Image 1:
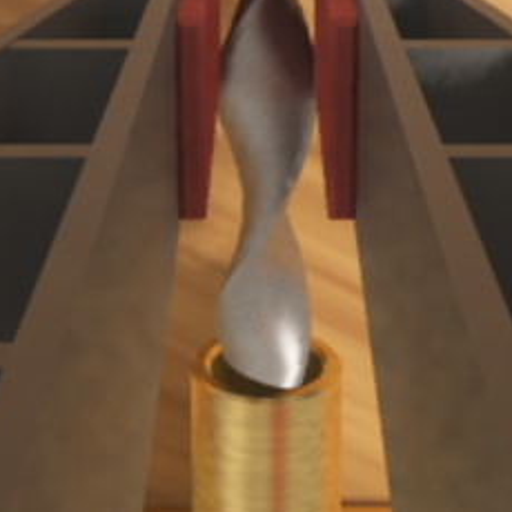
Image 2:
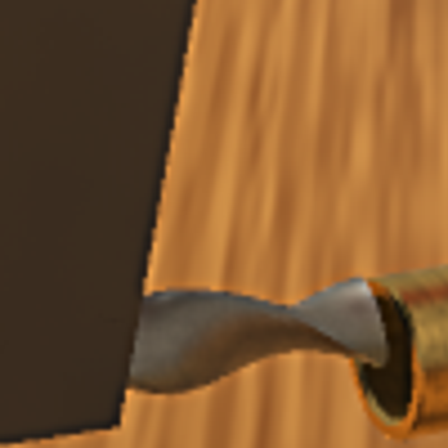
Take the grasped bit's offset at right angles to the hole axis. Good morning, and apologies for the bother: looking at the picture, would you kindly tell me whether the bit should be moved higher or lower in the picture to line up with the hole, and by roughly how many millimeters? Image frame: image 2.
Lower, by 3.8 mm

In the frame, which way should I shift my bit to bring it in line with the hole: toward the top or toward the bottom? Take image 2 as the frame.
bottom

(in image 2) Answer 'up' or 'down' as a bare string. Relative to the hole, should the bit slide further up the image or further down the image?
down

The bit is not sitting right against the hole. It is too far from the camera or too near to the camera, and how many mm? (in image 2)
Too near to the camera, by 2.3 mm.

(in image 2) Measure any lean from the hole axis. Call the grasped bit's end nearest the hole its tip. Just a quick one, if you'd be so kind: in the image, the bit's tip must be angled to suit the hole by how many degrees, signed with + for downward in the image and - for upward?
-4°
